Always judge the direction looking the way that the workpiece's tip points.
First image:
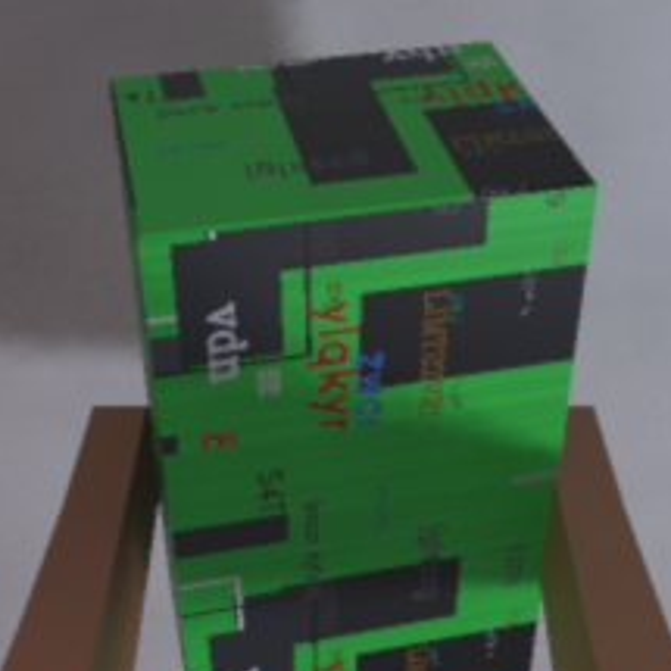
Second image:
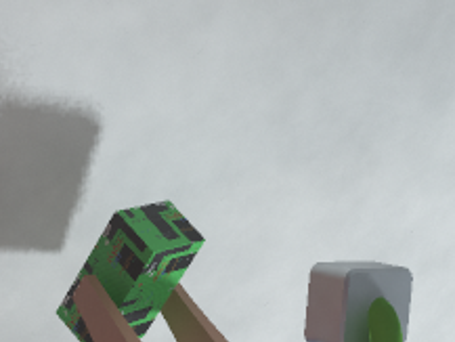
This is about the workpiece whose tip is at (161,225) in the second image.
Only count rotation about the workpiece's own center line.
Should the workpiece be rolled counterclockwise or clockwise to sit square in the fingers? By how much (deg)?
counterclockwise, 13 degrees
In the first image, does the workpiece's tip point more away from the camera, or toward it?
toward
